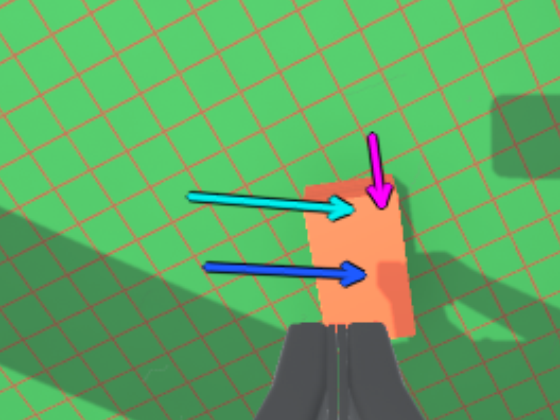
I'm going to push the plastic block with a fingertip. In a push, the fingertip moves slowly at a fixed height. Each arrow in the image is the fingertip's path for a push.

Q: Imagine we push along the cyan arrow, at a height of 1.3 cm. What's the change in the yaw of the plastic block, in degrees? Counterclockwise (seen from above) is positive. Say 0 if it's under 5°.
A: -37
